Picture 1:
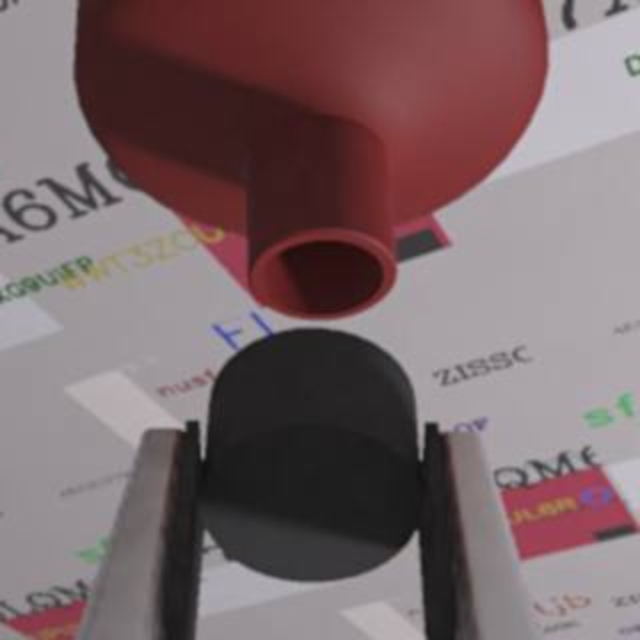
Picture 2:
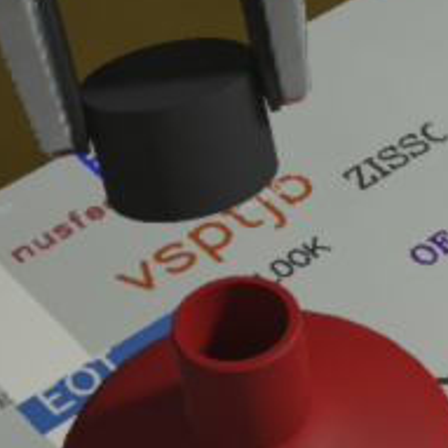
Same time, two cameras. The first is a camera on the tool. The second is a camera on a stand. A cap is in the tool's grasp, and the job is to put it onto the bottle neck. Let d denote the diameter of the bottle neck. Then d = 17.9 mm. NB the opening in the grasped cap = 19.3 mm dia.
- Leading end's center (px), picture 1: (312, 408)
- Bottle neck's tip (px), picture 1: (322, 278)
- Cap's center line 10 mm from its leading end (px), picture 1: (311, 471)
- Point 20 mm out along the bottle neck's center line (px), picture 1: (330, 422)
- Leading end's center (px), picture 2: (193, 182)
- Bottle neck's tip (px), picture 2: (235, 320)
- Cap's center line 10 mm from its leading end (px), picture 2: (176, 111)
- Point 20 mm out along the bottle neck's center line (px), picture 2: (217, 214)
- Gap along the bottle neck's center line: 21 mm
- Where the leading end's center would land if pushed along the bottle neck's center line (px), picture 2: (214, 296)
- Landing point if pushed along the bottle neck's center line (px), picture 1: (305, 251)

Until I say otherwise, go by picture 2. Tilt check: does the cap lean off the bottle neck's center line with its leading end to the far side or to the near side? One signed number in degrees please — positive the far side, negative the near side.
-17.3

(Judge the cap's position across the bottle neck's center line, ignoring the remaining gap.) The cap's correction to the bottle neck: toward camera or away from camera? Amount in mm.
Toward camera, 5 mm.

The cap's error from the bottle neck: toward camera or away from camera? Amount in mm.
Away from camera, 5 mm.

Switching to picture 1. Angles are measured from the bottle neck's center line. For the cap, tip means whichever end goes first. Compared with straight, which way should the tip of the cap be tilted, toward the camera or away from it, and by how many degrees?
Toward the camera, 17.5°

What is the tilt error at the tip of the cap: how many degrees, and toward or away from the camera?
17.5° away from the camera

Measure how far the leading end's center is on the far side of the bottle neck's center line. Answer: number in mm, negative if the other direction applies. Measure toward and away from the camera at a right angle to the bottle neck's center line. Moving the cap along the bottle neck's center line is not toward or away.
-5
